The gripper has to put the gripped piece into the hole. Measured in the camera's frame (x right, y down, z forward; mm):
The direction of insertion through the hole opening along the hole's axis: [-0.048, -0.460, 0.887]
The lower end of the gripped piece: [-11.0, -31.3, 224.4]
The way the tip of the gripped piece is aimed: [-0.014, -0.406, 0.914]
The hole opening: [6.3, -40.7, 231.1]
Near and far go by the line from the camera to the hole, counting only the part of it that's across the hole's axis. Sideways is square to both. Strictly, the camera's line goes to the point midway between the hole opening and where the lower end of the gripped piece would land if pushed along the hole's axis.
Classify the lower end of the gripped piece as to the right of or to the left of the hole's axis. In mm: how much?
18 mm left

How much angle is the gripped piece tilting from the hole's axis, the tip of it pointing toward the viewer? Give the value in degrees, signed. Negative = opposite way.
-3.7

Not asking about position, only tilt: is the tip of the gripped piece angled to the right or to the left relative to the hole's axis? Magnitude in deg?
1.5 deg right

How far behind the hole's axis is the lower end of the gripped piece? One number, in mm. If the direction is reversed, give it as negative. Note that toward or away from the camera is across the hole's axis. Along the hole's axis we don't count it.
3
